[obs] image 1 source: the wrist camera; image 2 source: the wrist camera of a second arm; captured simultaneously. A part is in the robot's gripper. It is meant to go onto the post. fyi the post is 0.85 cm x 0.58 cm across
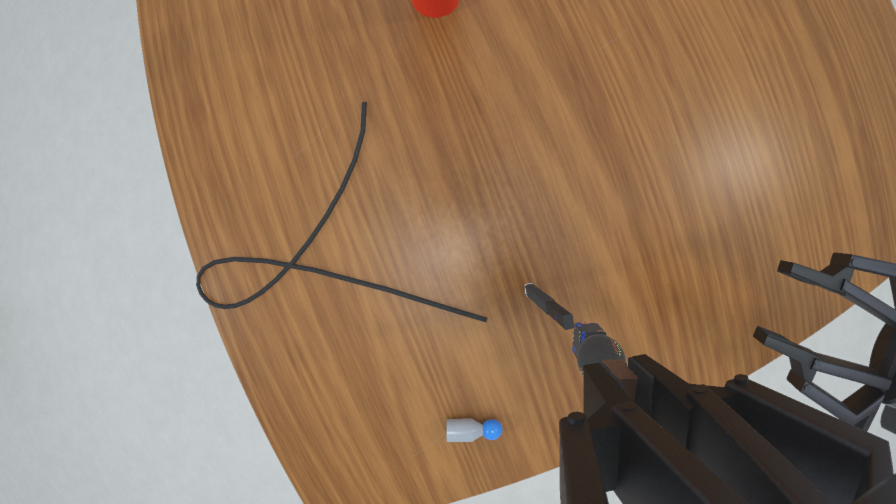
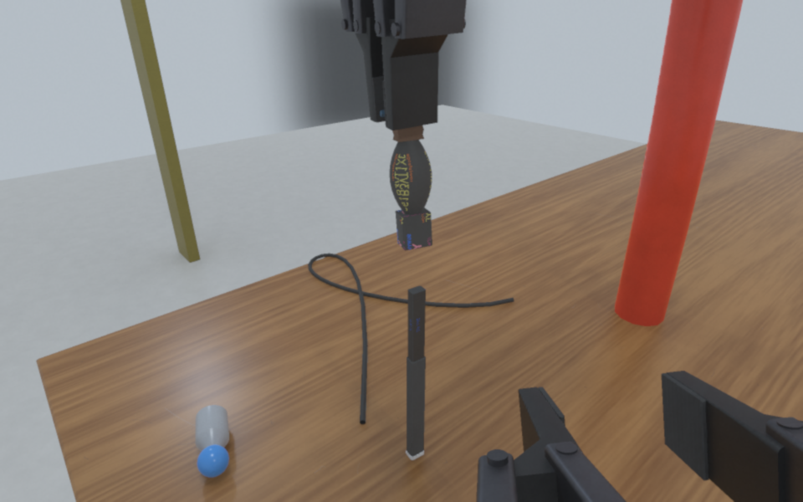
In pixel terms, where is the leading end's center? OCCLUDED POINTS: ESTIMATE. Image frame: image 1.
x=584, y=337
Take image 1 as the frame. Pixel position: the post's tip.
x=568, y=322
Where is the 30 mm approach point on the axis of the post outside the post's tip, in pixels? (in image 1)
x=584, y=335
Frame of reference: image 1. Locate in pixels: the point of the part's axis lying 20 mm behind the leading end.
x=593, y=349
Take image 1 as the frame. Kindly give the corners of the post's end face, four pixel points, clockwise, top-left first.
x=562, y=315, x=572, y=313, x=574, y=328, x=564, y=330
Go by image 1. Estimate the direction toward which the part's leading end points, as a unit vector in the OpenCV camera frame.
[0.10, -0.09, 0.99]
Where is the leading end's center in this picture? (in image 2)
x=414, y=244
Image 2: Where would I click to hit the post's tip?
x=416, y=289
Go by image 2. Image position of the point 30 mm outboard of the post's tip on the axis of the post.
x=417, y=238
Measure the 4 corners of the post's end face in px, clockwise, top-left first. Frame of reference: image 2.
x=406, y=289, x=420, y=285, x=426, y=289, x=412, y=294
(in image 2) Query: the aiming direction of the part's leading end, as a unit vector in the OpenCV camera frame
[0.07, 0.93, 0.37]
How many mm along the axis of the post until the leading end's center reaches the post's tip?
27.4 mm
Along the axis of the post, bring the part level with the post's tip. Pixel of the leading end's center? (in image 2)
x=414, y=291
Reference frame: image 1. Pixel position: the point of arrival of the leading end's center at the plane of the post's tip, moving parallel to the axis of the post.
x=570, y=324
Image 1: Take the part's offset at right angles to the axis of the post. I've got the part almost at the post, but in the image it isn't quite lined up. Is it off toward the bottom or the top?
bottom
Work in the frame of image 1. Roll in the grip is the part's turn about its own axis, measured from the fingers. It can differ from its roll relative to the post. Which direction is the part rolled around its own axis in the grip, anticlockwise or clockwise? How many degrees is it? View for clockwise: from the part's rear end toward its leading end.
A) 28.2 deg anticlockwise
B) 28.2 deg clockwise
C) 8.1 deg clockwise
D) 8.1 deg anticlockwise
C
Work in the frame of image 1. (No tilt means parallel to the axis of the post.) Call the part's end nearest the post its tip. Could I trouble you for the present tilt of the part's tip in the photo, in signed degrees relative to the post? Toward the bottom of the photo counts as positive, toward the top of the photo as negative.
-1.7°
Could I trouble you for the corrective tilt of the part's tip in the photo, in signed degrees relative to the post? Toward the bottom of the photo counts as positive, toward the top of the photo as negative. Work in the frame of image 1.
+1.7°
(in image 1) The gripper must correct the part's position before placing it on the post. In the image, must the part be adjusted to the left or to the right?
To the left
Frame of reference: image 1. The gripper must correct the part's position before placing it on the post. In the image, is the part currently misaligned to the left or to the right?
To the right
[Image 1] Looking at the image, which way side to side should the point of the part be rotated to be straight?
Left
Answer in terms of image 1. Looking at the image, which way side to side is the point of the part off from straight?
Right
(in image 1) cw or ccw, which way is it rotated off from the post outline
cw
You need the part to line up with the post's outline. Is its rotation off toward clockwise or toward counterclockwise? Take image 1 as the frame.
It's off toward clockwise.
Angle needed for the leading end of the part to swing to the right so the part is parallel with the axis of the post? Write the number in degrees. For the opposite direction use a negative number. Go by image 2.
-3.7
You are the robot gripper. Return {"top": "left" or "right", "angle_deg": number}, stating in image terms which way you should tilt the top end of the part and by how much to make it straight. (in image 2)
{"top": "right", "angle_deg": 3.7}
